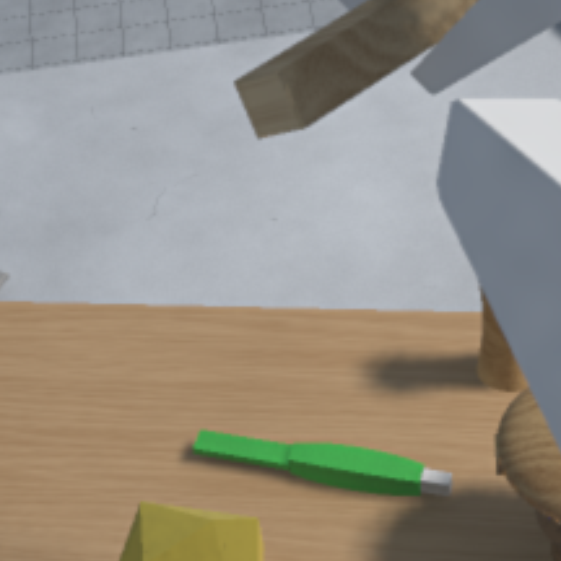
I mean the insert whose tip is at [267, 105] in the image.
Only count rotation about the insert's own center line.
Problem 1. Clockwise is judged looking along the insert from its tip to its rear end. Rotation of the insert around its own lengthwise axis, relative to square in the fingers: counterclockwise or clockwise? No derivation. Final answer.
clockwise

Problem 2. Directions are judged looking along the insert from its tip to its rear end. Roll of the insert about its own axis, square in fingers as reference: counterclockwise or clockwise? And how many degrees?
clockwise, 26°

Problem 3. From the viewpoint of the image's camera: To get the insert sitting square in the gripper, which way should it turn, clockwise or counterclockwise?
counterclockwise
